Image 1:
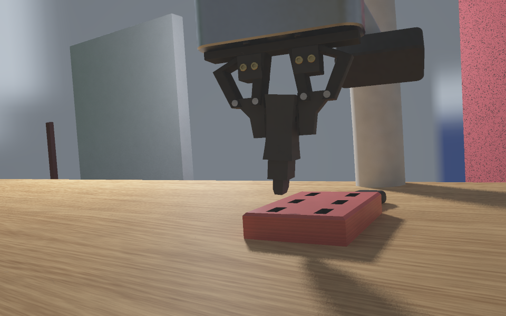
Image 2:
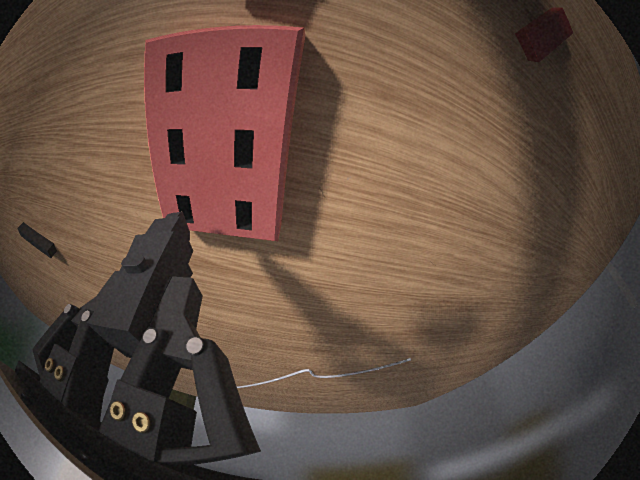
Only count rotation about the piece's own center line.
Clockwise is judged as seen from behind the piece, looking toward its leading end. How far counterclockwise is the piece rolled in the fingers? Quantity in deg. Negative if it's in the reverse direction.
0
